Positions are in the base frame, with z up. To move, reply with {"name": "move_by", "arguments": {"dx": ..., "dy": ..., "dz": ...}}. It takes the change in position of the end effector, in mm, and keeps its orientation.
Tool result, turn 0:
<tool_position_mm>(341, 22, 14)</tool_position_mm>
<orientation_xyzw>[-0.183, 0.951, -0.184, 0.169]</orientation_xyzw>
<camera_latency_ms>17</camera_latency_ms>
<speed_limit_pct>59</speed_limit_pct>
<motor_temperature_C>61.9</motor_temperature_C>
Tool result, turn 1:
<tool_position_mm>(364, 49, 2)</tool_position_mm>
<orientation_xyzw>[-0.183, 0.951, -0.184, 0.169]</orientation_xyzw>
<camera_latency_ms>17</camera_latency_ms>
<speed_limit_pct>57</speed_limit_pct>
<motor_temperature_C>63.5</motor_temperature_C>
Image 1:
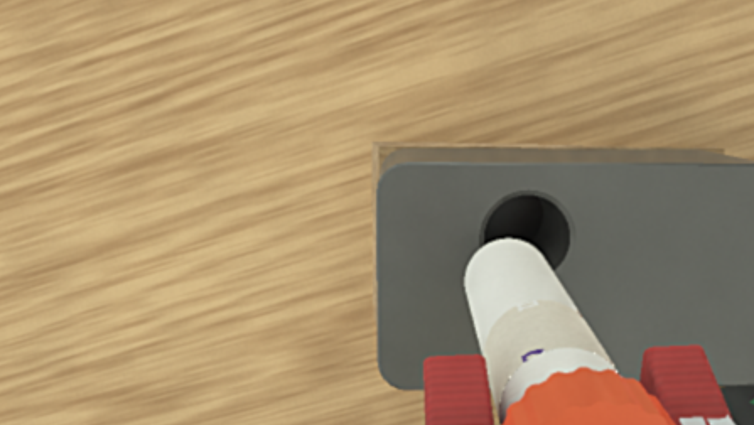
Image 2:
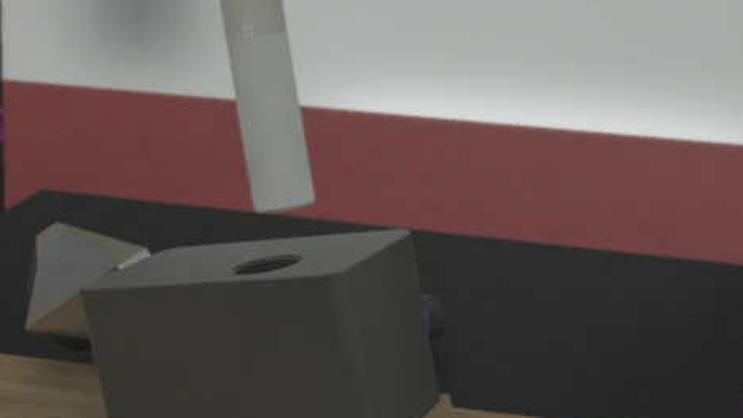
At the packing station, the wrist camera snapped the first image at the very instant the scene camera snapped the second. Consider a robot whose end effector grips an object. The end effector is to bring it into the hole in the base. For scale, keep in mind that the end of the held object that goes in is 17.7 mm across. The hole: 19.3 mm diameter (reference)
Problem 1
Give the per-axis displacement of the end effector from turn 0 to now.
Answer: (23, 27, -12)
